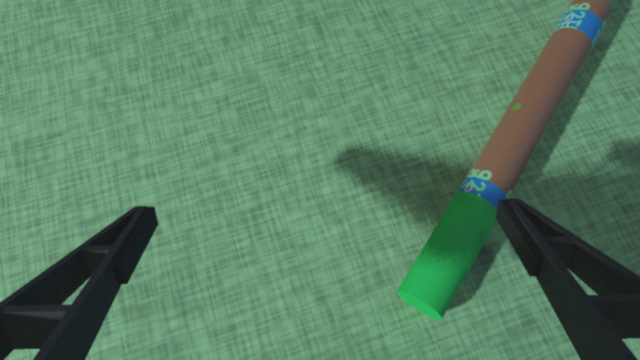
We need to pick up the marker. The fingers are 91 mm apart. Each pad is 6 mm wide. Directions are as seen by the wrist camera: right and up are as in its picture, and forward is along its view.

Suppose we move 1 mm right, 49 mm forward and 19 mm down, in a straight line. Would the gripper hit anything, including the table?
Yes

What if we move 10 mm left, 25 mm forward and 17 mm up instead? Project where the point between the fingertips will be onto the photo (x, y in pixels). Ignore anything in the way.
(294, 152)

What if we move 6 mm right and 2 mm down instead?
(347, 218)
